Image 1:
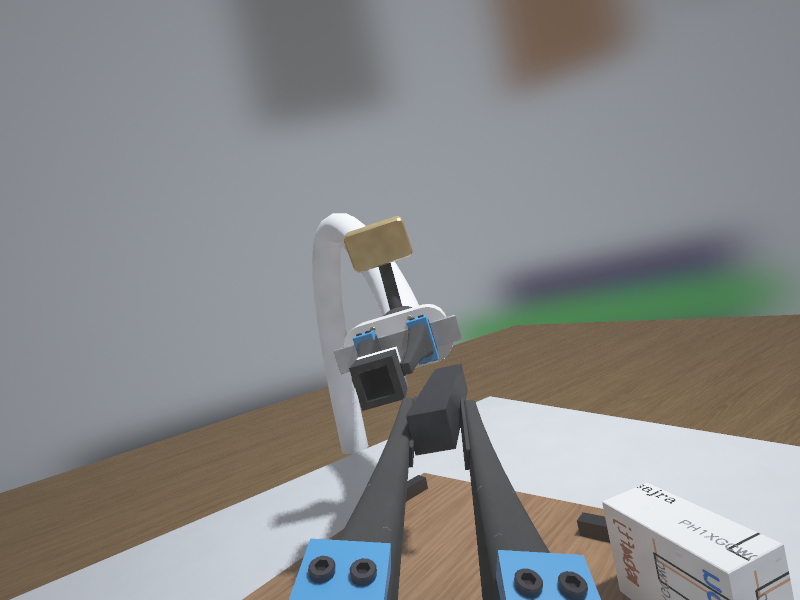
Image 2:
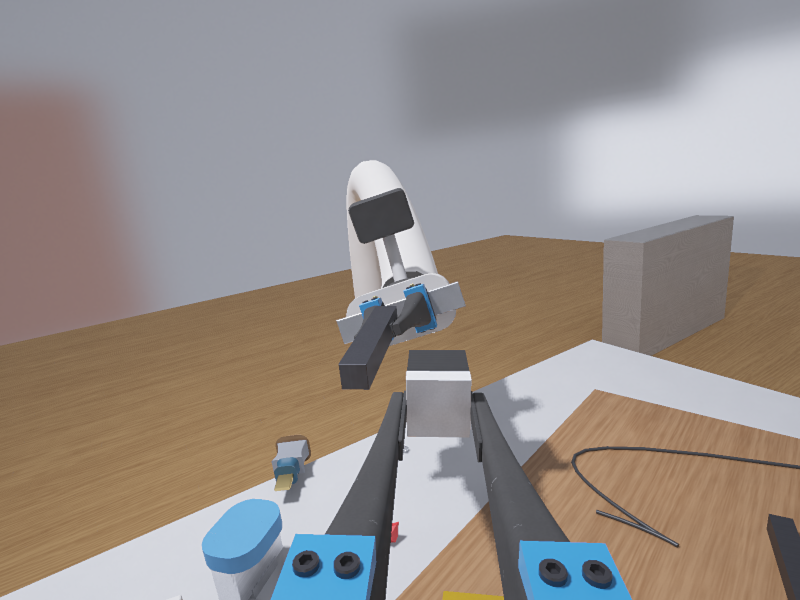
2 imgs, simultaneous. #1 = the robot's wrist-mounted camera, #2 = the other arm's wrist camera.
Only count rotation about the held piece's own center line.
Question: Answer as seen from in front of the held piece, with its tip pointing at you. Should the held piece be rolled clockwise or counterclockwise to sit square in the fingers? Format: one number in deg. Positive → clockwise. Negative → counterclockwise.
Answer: -15
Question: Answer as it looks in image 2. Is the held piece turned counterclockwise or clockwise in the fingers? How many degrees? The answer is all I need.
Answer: 15 degrees clockwise
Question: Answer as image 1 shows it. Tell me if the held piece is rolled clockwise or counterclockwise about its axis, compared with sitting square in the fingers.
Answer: Counterclockwise
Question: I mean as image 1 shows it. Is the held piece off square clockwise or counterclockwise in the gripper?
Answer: Counterclockwise
